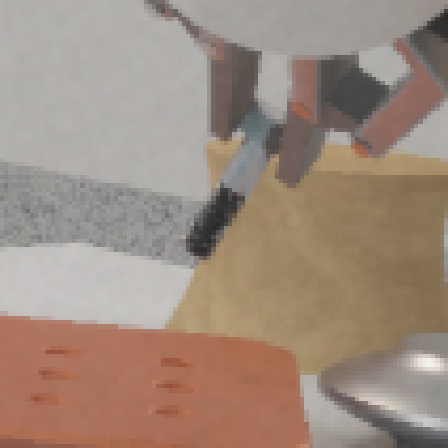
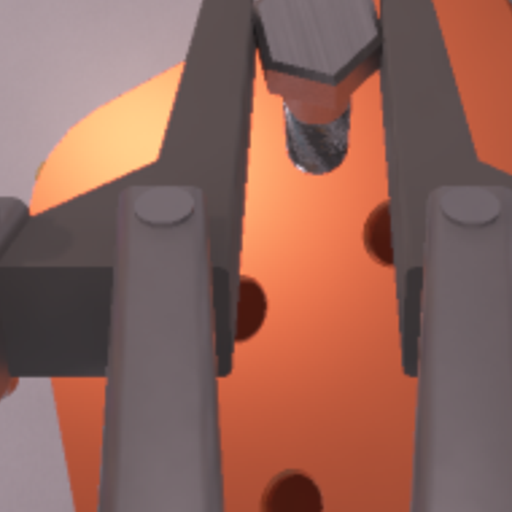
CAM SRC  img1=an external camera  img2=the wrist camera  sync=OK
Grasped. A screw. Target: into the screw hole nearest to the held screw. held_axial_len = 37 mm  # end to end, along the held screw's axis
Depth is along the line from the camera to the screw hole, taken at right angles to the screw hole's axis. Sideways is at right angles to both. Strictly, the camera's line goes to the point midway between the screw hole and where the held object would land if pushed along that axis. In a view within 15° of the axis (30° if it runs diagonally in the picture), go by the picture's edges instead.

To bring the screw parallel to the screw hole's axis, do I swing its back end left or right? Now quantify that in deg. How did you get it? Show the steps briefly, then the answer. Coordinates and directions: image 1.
Tip at [193, 252]
30 mm back along its center line: [262, 140]
If it were straight, that would be at [205, 119]
The difference has a component of 58.9 px right
At about 4.5 px/mm, that's 58.9 / 4.5 = 13.1 mm
Its back end leans asin(13.1 / 30) = 26° that way, so its tip points left
Final answer: 26° left

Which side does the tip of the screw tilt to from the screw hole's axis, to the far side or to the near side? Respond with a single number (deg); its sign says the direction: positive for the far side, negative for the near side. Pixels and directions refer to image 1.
6

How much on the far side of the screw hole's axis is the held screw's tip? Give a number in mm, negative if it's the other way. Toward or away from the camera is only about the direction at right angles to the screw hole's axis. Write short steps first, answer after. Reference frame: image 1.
Image 1: tip at [193, 252], screw hole at [176, 362]
Image 2: tip at [317, 146], screw hole at [394, 232]
Let g be the gap along the axis, d the offset away from image 1's camera, and s the offset to the right in image 1
s ≈ 1.8 mm
In image 1 it looks 24.5 mm out along the axis: 0.98 g + 0.18 d = 24.5
In image 2 it looks -4.6 mm across the axis (down is positive): -0.63 d - 0.77 s = -4.6
Solving: g = 24.1 mm, d = 5.1 mm
Final answer: 5.1
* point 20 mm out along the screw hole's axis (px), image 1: [183, 273]
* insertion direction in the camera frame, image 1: [-0.08, 0.99, 0.07]
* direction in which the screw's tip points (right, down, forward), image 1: [-0.49, 0.85, 0.21]
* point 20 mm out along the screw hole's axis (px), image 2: [330, 196]
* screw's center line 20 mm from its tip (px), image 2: [317, 84]
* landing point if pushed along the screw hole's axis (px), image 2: [394, 193]
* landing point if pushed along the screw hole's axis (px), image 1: [184, 358]

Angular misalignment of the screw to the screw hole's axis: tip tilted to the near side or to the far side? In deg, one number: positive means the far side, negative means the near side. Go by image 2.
21

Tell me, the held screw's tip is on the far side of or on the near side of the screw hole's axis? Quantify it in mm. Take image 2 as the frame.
2.9 mm to the far side

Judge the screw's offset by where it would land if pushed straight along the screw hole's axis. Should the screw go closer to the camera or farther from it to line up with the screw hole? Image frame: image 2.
Closer

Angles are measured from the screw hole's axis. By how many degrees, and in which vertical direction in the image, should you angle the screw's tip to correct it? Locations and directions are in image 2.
16° up
